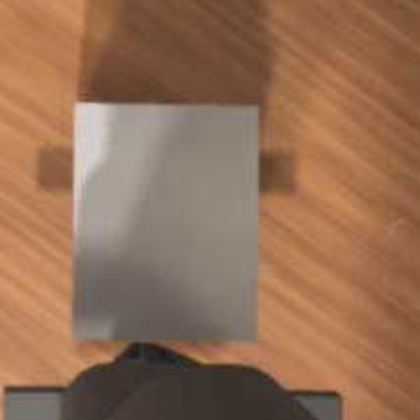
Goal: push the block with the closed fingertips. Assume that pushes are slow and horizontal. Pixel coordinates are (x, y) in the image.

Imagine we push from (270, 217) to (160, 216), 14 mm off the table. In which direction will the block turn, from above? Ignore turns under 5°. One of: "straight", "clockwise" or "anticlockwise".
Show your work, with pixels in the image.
In the image, it goes mostly left.
The center of mass is at (153, 217). Projected to the push's height, it's at (147, 215).
The push's line passes through the center of mass.
Pushing left, through the center of mass, slides it with almost no turn.
Answer: straight
